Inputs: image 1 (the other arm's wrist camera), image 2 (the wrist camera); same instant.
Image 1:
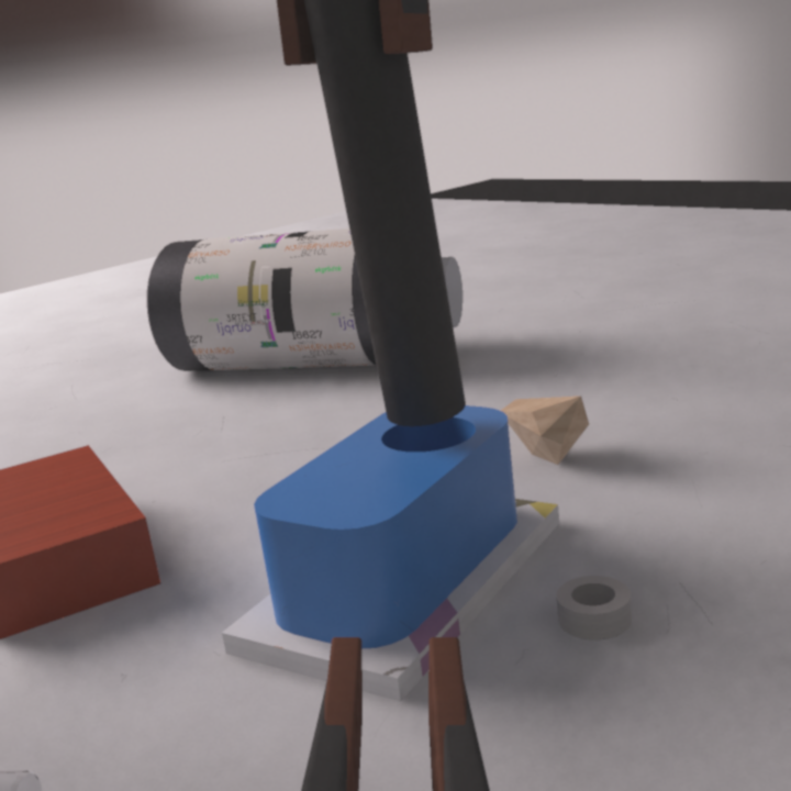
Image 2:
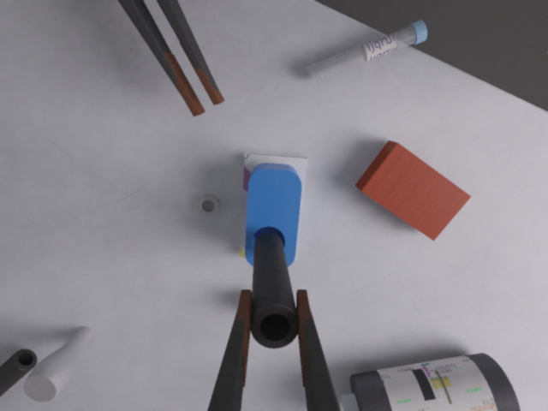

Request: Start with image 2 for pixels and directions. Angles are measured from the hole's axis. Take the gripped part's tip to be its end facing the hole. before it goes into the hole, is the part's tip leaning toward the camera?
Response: no

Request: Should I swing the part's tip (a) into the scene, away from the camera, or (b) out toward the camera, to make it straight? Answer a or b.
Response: b
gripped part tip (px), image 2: x=268, y=246
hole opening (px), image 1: x=428, y=433
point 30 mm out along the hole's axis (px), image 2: x=268, y=258
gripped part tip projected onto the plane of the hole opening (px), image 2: x=268, y=242
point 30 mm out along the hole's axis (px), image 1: x=415, y=329

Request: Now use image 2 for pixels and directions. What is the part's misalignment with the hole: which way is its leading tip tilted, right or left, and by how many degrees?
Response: Left, 2 degrees

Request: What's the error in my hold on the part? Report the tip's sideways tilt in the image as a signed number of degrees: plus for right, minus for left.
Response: -2°
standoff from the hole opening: 7.0 mm
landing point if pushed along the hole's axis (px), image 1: x=429, y=433
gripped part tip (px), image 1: x=426, y=409
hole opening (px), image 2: x=268, y=242

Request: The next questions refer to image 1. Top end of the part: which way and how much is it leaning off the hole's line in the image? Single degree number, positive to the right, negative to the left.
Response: -3°
